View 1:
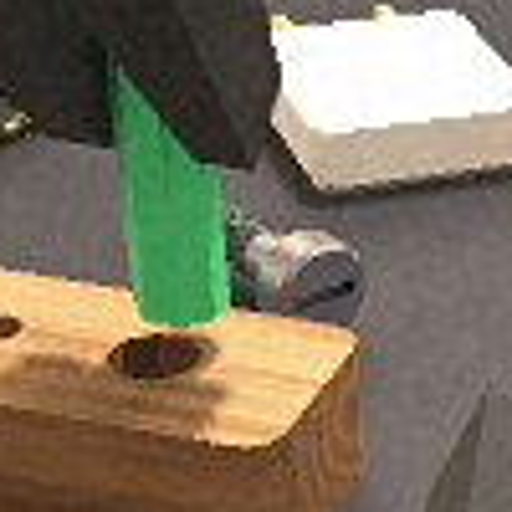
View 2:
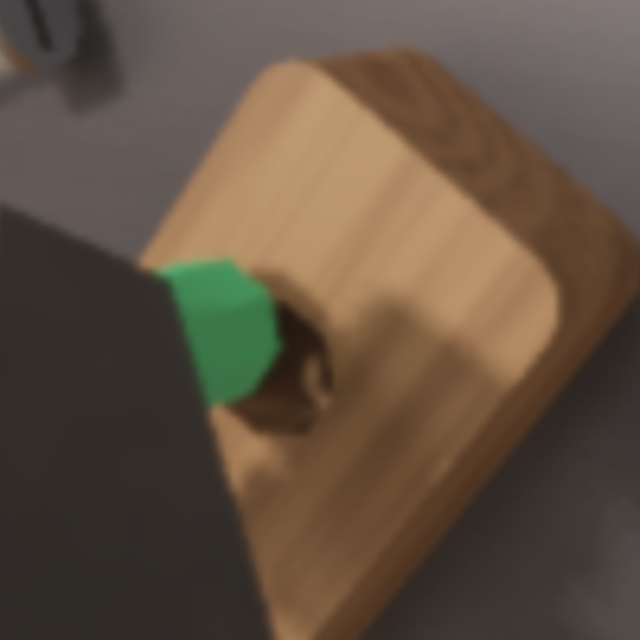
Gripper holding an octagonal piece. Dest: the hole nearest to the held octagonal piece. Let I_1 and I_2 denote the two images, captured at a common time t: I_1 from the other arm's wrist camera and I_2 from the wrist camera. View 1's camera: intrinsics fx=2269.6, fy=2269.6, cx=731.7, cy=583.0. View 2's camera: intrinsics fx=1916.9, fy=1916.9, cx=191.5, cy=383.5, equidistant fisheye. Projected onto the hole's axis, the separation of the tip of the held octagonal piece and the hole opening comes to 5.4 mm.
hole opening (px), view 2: (270, 369)
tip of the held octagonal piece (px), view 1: (183, 306)
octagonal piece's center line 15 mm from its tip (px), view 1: (170, 194)
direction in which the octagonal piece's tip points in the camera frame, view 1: [-0.04, 0.83, 0.56]
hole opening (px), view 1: (154, 356)
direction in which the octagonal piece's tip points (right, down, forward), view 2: [0.55, -0.22, 0.81]
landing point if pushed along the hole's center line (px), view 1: (186, 344)
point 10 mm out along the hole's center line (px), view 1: (146, 284)

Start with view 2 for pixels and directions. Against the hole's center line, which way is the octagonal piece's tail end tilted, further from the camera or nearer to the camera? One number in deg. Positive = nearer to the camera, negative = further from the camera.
-1

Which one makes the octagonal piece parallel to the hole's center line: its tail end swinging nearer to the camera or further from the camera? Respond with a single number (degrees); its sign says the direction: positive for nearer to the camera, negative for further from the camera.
1

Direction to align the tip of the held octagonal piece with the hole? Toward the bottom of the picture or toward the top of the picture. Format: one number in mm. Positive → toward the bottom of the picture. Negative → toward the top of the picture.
4.7

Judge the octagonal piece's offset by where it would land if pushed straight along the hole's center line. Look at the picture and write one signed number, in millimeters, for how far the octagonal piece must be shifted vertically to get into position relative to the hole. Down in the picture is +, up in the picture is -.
+4.7 mm
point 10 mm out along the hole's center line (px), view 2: (205, 396)
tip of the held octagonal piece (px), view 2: (216, 326)
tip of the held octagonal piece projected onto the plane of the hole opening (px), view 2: (250, 313)

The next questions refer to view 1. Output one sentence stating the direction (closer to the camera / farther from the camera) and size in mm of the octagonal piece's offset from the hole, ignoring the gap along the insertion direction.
The octagonal piece is 2.4 mm farther from the camera.

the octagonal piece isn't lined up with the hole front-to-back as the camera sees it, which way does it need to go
forward, toward the camera
